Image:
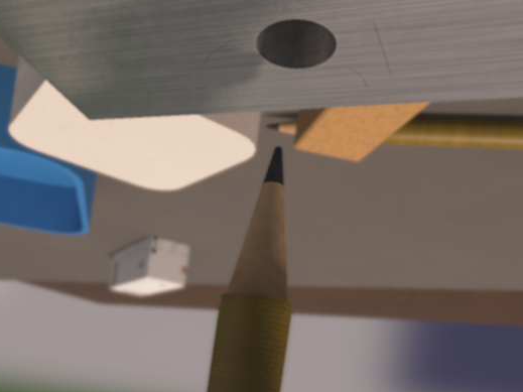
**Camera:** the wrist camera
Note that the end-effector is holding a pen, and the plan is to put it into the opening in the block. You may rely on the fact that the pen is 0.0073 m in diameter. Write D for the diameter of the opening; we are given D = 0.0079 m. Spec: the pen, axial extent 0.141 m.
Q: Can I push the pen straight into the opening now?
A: Yes. It's lined up and straight, so push it straight in.
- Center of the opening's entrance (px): (295, 45)
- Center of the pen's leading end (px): (278, 147)
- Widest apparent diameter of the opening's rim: 80 px
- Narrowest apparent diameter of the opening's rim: 49 px
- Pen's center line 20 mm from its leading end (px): (249, 345)
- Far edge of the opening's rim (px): (292, 68)
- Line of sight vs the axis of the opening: 58°
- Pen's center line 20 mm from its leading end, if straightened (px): (250, 346)
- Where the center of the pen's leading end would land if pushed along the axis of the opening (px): (293, 46)
